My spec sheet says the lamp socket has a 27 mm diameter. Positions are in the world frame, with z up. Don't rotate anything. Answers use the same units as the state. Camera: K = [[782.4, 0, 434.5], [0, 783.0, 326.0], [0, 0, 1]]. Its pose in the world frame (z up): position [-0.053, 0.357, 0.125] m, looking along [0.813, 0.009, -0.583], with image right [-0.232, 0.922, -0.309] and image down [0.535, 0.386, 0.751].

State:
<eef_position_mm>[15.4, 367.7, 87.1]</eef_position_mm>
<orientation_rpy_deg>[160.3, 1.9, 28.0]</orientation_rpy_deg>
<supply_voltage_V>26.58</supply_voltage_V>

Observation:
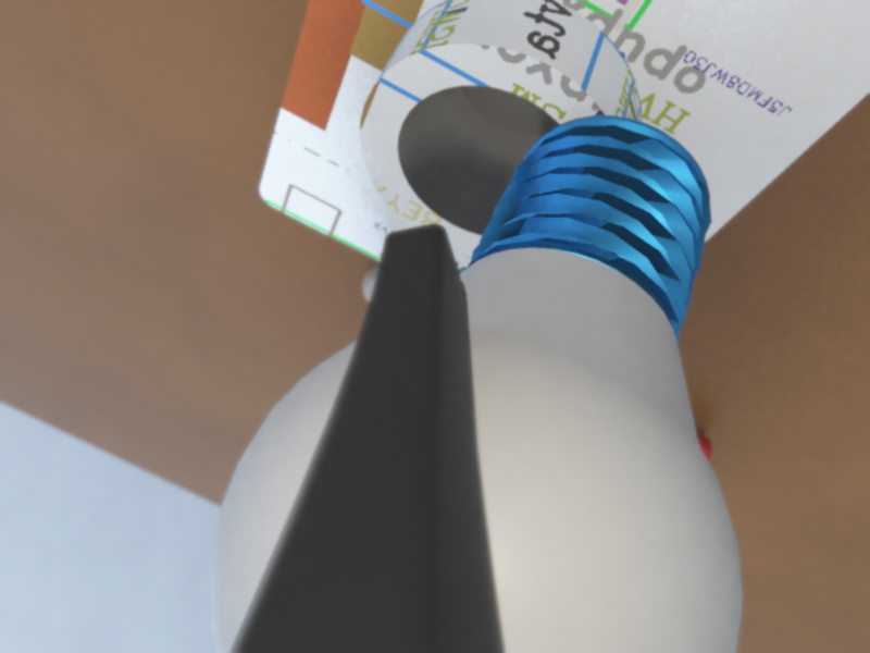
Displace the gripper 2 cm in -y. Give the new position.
[15.4, 347.7, 87.1]
